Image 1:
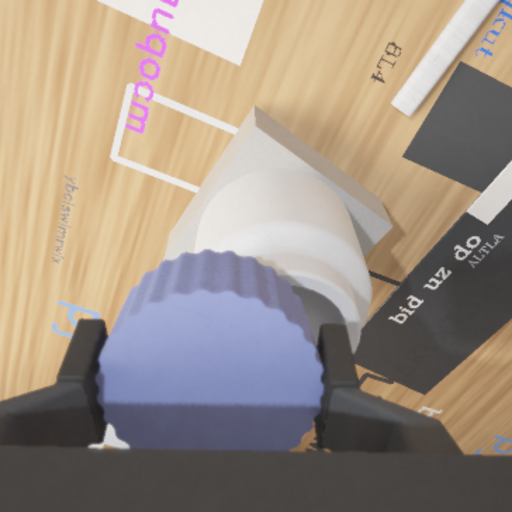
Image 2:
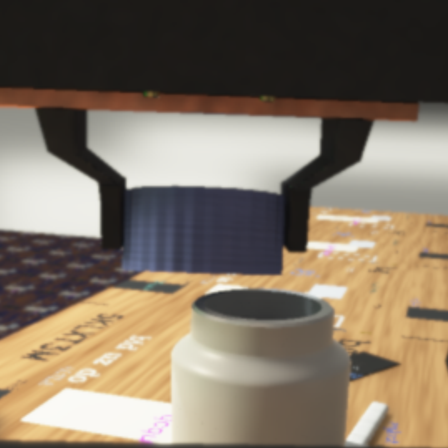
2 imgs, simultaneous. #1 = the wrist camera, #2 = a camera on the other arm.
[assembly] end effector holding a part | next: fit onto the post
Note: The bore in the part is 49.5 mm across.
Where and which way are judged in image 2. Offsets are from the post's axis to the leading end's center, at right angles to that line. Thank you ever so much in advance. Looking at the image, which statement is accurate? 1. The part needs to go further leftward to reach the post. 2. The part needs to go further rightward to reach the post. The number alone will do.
2
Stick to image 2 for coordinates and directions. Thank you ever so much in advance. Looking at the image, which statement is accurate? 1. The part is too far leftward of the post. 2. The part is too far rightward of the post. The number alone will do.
1
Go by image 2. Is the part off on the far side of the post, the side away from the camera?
Yes
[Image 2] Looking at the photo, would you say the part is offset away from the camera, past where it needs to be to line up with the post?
Yes
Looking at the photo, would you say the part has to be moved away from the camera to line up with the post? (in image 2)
No
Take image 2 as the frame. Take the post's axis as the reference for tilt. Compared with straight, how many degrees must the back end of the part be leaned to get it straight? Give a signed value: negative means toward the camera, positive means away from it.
-11.0°
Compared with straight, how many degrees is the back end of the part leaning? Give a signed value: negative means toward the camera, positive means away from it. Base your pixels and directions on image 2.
+11.0°
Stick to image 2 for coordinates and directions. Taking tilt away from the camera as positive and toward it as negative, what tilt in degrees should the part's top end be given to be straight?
-11.0°
